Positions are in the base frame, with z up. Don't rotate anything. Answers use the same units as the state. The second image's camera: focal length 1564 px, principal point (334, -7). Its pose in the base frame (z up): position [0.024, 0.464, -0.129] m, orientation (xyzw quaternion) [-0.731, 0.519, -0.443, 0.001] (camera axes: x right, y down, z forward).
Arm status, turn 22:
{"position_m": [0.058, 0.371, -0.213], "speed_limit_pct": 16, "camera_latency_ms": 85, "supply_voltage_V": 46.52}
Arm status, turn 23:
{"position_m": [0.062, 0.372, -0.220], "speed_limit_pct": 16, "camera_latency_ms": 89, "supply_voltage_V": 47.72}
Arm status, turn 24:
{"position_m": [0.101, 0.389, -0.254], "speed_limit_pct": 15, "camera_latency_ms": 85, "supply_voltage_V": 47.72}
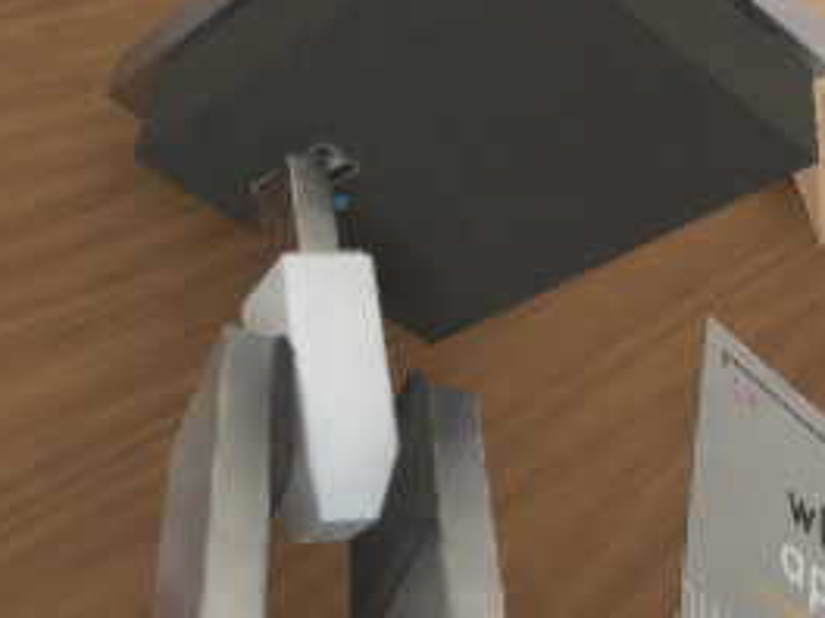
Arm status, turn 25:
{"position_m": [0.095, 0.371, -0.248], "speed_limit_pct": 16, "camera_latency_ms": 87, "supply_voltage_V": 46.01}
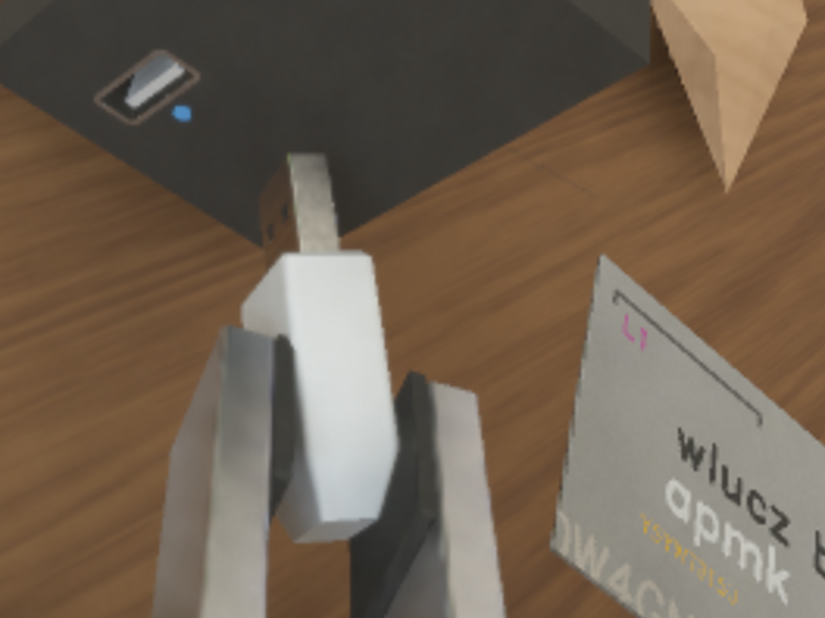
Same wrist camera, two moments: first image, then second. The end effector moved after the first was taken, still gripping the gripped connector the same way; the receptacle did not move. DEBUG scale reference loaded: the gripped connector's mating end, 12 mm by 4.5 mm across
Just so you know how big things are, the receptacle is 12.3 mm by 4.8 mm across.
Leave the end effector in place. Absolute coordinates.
[0.095, 0.371, -0.248]

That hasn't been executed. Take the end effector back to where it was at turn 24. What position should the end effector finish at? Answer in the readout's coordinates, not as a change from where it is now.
[0.101, 0.389, -0.254]
